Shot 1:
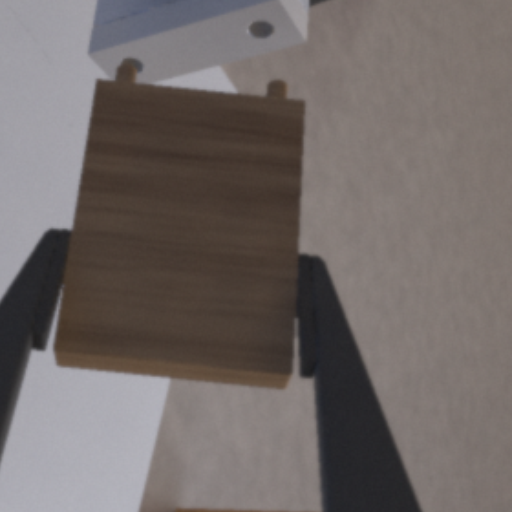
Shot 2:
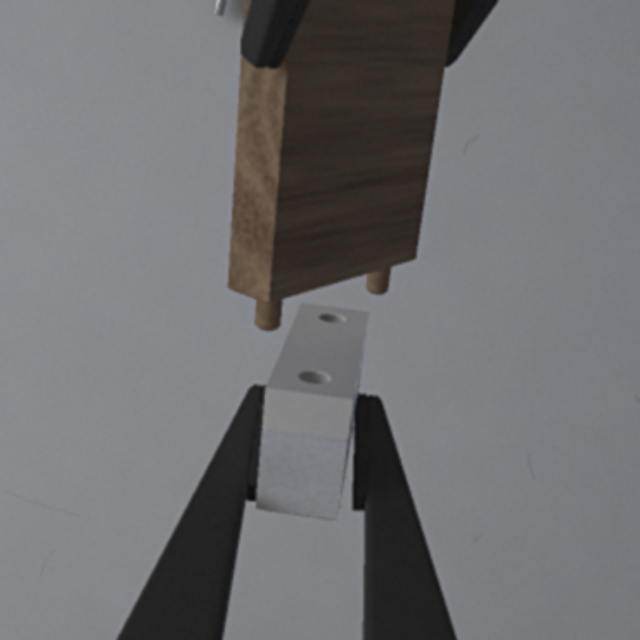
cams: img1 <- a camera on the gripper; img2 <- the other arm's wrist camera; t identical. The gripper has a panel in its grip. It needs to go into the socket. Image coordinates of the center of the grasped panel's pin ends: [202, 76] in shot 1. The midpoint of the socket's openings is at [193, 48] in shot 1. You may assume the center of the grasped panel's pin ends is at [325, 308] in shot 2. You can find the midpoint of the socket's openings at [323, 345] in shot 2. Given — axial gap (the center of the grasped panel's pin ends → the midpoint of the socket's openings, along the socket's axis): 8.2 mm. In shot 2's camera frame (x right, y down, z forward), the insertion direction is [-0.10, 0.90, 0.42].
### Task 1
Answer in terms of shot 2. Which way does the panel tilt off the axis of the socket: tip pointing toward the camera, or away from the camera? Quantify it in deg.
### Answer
Away, 1°
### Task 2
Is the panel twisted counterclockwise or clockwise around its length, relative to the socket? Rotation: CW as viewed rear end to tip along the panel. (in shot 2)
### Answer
Clockwise
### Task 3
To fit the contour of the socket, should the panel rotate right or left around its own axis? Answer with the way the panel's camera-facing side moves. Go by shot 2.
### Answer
Right
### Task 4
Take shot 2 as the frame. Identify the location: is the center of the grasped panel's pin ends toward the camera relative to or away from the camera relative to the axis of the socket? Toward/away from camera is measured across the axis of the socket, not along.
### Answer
Toward
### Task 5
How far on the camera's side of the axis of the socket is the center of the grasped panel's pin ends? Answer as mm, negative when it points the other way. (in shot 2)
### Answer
2.9
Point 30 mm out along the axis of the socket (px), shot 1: [179, 164]
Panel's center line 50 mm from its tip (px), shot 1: [180, 285]
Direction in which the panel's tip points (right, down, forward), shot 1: [0.09, -0.90, 0.43]
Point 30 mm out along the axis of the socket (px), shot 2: [341, 185]
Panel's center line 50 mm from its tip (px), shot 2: [358, 10]
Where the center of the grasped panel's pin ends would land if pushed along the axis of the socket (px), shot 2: [321, 350]
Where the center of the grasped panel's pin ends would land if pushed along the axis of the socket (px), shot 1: [205, 45]
